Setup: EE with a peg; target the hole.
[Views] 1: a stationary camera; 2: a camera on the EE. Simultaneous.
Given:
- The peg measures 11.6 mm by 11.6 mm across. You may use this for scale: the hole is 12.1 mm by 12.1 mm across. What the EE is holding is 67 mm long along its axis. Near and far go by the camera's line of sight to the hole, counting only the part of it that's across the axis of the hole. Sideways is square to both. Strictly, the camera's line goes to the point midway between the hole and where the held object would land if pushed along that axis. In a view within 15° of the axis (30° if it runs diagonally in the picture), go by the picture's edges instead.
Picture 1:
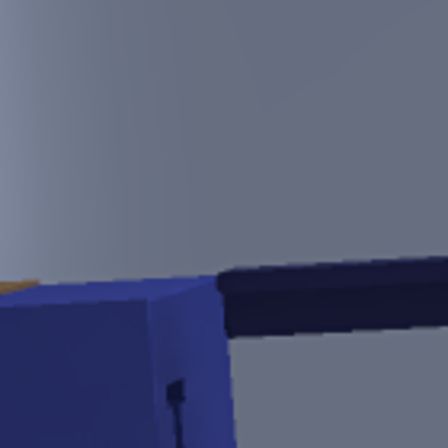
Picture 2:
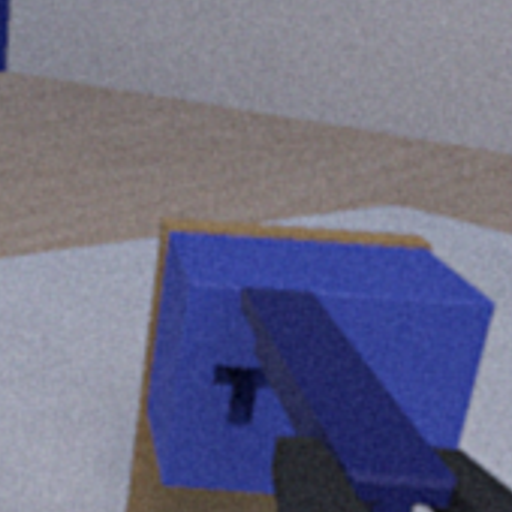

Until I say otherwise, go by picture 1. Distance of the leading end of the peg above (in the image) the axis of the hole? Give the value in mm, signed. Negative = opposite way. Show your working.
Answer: Tip at (224, 304), hole at (177, 416)
Gap along the axis ≈ 9.8 mm
Pushed straight in, it lands at (169, 307)
Its miss has a component of 109.4 px toward the top of the picture
Scale that way ≈ 5.79 px/mm
Offset = 109.4 / 5.79 = 18.9 mm
Final answer: 18.9
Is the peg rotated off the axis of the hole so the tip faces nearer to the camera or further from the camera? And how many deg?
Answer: 0°
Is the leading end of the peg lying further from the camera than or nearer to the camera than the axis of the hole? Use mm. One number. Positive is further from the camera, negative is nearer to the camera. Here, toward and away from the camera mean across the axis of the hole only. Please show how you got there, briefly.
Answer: Picture 1: tip at (224, 304), hole at (177, 416)
Picture 2: tip at (270, 319), hole at (243, 396)
Let g be the gap along the axis, d the offset away from picture 1's camera, and s the offset downward in picture 1
s ≈ -18.9 mm
In picture 1 it looks 9.0 mm out along the axis: 0.97 g + 0.25 d = 9.0
In picture 2 it looks 9.4 mm across the axis (right is positive): 0.83 d - 0.56 s = 9.4
Solving: g = 9.6 mm, d = -1.4 mm
Final answer: -1.4
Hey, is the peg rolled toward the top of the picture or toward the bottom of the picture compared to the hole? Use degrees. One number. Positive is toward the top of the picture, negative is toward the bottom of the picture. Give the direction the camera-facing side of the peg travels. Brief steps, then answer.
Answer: Across its tip, its midline runs from (222, 274) to (227, 333)
Matched to the hole, that would run from (222, 274) to (227, 333)
So it's rolled about 0°
Final answer: 0
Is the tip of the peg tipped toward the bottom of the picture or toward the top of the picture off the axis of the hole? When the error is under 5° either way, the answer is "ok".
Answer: ok
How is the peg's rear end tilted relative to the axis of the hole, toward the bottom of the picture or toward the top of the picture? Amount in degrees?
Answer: 0°
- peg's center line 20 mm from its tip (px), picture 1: (339, 297)
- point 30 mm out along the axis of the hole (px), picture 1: (347, 407)
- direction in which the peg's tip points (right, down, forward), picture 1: [-0.99, 0.05, 0.10]
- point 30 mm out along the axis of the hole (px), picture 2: (276, 473)
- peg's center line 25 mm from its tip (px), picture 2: (304, 376)
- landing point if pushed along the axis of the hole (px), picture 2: (259, 301)
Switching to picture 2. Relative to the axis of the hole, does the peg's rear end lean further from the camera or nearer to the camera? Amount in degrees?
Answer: 0°
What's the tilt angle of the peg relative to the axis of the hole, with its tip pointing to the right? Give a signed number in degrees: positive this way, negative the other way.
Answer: 0
